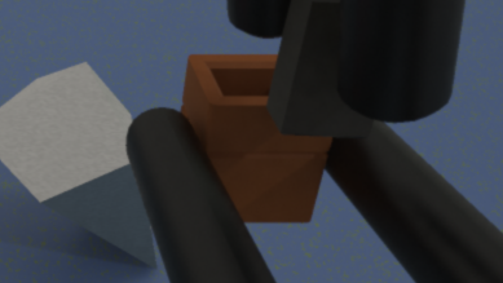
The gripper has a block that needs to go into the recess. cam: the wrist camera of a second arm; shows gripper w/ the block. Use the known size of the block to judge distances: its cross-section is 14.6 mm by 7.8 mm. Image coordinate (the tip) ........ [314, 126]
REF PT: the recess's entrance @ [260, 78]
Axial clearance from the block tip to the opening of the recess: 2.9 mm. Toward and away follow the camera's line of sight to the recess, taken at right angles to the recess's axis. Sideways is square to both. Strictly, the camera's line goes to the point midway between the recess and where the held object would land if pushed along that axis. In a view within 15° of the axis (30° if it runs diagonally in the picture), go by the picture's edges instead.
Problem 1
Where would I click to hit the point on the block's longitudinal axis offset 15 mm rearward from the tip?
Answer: [334, 49]
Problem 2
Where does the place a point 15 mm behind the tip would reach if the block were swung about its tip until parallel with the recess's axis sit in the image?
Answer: [333, 51]
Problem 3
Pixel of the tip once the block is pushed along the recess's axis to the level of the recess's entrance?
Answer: [311, 139]
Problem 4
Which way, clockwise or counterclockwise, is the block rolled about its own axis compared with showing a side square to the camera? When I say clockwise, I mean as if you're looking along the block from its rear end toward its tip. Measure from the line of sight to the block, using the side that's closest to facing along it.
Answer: Counterclockwise
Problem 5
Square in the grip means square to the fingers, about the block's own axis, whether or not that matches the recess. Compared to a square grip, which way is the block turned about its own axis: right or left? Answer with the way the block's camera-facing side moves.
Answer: Left
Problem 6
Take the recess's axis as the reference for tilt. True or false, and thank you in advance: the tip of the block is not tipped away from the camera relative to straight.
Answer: True
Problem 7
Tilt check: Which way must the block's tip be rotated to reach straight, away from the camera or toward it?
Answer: The tip must be rotated 2.3° away from the camera.
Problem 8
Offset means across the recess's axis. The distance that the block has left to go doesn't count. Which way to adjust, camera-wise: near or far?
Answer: Far.
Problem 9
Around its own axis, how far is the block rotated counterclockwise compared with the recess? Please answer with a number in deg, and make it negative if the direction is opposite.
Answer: -2.1
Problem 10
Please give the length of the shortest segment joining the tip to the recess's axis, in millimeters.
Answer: 19.5 mm
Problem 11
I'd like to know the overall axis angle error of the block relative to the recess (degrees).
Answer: 2.5 degrees
